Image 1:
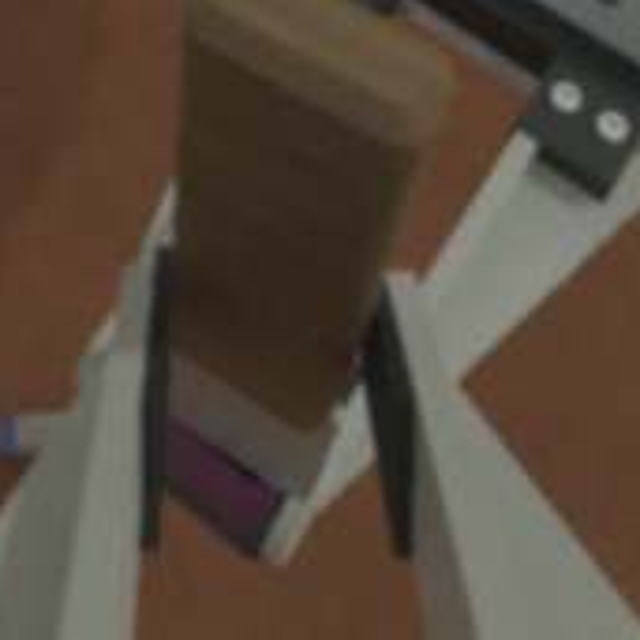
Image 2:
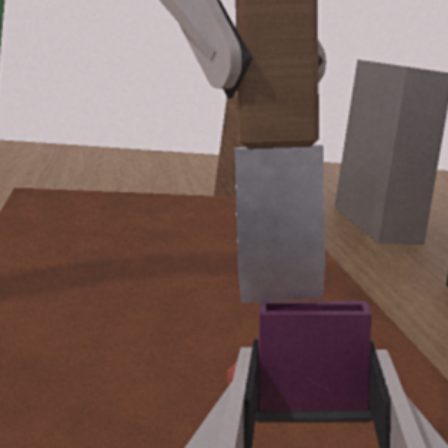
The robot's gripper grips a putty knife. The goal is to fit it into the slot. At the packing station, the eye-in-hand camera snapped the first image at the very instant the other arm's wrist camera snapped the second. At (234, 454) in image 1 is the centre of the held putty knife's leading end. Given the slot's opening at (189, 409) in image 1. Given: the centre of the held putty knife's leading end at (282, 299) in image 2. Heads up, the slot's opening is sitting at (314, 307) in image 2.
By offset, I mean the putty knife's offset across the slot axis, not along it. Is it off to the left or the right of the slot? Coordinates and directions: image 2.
left
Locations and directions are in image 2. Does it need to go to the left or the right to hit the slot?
right
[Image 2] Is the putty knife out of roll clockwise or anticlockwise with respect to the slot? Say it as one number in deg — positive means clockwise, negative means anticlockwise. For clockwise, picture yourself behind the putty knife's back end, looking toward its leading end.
-5
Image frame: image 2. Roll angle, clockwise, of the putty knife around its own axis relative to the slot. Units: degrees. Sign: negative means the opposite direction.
-5
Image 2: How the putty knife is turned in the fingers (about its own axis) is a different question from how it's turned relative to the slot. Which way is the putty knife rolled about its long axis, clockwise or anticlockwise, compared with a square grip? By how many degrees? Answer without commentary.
29° clockwise
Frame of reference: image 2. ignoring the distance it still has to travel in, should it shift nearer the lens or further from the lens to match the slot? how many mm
nearer the lens, 0.8 mm
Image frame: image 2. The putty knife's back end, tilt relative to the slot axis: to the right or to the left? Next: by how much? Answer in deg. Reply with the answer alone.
2° left
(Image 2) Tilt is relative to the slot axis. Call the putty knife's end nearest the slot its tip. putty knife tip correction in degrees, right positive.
-2
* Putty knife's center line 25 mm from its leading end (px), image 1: (245, 397)
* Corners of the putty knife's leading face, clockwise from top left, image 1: (168, 406), (306, 498), (303, 504), (165, 412)
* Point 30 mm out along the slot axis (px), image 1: (187, 333)
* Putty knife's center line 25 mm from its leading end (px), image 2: (280, 202)
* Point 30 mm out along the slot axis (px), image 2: (316, 189)
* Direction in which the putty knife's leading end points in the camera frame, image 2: [0.02, 1.00, 0.07]
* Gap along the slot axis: 1.6 mm
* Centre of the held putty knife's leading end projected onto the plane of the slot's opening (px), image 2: (282, 305)
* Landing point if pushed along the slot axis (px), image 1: (234, 457)
